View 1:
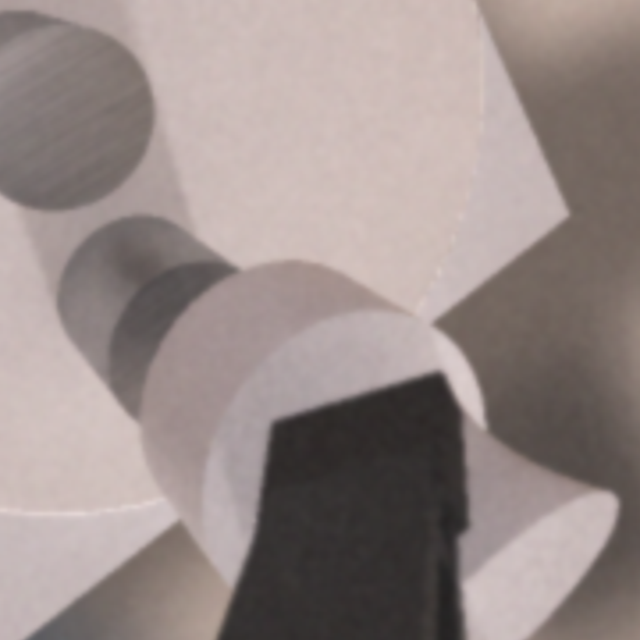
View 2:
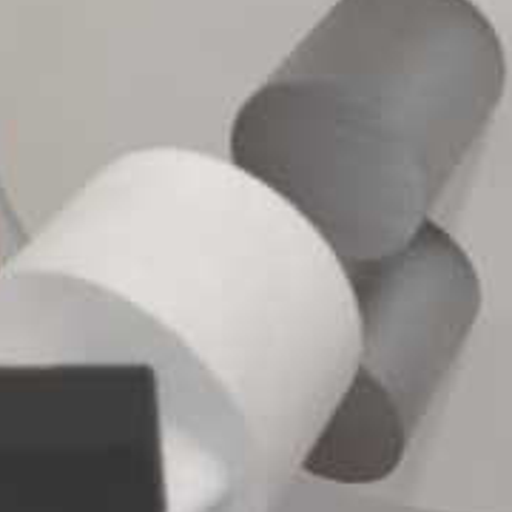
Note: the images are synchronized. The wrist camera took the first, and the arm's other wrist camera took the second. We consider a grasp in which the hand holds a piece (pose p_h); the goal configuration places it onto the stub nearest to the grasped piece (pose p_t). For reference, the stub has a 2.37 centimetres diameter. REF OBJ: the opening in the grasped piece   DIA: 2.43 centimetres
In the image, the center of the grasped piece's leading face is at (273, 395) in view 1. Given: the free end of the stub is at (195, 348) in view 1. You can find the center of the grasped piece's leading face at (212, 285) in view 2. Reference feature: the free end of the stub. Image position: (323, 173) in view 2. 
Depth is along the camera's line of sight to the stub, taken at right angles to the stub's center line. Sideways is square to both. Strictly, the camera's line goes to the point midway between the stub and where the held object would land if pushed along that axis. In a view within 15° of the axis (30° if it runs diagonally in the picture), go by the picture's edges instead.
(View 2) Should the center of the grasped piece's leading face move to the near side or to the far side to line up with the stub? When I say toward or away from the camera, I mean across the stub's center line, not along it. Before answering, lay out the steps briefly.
View 2: leading end at (212, 285), stub at (323, 173)
View 1: leading end at (273, 395), stub at (195, 348)
Let g be the gap along the axis, d the offset away from view 2's camera, and s the offset to the right in view 2
s ≈ -1.9 mm
In view 2 it looks 16.0 mm out along the axis: 0.67 g + 0.74 d + 0.01 s = 16.0
In view 1 it looks 10.6 mm out along the axis: 0.46 g - 0.67 d - 0.59 s = 10.6
Solving: g = 22.5 mm, d = 1.3 mm
=> Near side
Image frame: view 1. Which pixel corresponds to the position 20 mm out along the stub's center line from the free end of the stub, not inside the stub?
(250, 400)
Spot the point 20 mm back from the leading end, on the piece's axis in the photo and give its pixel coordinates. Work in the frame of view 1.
(349, 463)
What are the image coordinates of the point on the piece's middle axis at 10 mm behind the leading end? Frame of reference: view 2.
(164, 346)
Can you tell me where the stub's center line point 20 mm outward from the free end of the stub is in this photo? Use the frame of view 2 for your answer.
(243, 277)
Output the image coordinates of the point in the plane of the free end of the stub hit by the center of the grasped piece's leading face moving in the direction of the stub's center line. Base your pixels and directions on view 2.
(305, 168)
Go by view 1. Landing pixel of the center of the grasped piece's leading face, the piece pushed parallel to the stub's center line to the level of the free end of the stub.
(208, 337)
